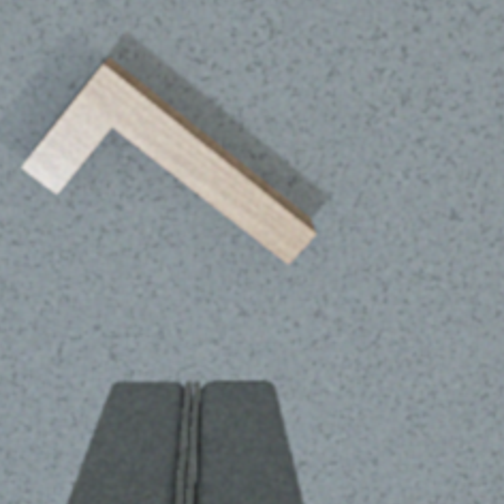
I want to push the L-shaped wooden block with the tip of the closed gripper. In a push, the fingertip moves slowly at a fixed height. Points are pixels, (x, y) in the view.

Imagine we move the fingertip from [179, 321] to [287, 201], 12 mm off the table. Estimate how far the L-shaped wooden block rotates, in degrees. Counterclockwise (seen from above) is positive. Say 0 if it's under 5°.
23
